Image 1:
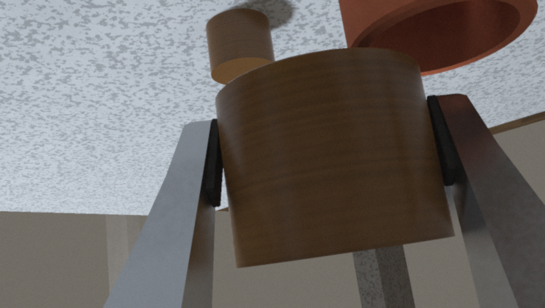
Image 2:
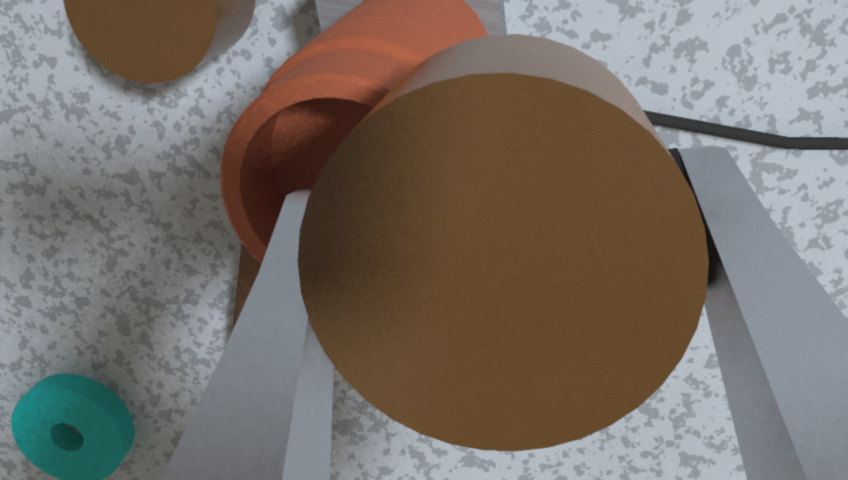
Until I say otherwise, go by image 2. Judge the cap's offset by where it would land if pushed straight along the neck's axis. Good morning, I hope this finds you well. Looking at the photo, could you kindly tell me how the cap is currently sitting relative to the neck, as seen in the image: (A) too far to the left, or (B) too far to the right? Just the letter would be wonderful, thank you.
B
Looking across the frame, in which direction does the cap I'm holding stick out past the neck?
To the right.
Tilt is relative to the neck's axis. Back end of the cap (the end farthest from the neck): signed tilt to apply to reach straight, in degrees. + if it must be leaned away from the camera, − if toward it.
4°
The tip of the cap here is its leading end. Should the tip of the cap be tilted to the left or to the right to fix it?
The tip should be tilted to the left.
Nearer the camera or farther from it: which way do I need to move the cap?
Farther from it.
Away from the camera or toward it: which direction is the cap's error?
Toward the camera.
